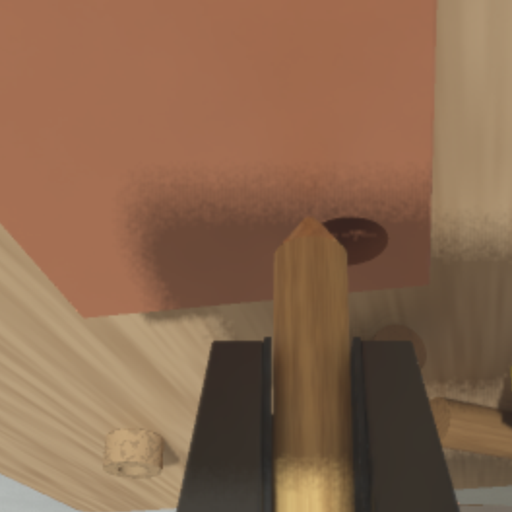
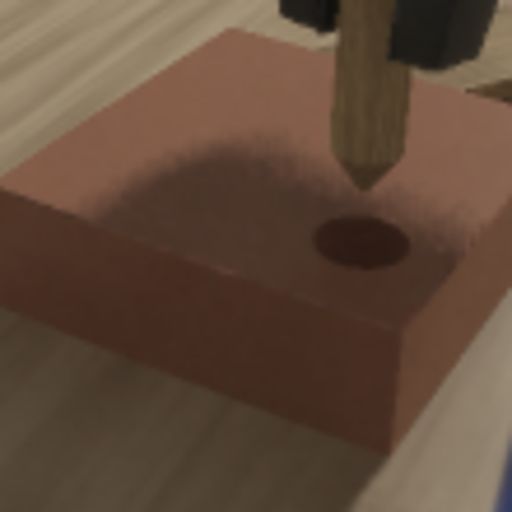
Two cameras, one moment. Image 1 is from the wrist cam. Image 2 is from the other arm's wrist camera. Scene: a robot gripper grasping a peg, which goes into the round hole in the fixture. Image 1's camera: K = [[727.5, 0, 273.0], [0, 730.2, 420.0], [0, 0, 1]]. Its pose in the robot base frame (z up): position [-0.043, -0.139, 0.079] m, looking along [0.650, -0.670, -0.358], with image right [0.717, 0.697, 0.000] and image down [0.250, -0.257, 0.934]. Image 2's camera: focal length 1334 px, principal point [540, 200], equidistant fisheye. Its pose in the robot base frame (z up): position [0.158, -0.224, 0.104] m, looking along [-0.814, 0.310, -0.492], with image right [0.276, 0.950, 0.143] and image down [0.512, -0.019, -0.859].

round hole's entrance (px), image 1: [346, 242]
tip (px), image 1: [310, 221]
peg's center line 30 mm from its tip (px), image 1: [311, 437]
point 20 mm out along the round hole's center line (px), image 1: [351, 371]
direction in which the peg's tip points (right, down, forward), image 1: [0.01, -0.93, 0.36]
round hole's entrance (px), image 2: [361, 241]
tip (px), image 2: [363, 187]
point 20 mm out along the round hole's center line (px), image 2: [375, 91]
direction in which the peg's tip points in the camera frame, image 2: [-0.13, 0.86, 0.49]
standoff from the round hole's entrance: 2.0 mm
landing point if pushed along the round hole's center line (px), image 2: [362, 201]
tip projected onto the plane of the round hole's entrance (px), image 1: [309, 208]
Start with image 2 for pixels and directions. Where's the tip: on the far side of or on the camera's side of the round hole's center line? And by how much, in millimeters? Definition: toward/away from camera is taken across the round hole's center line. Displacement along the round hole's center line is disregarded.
far side, 9.5 mm
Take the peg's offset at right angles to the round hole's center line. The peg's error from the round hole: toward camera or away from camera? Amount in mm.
Away from camera, 9.5 mm.
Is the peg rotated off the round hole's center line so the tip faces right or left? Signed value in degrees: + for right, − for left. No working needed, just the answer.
0
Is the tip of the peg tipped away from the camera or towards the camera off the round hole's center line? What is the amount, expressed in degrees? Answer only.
0 degrees
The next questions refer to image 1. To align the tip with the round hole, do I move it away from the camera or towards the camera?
away
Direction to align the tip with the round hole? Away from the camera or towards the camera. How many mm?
away, 8.2 mm
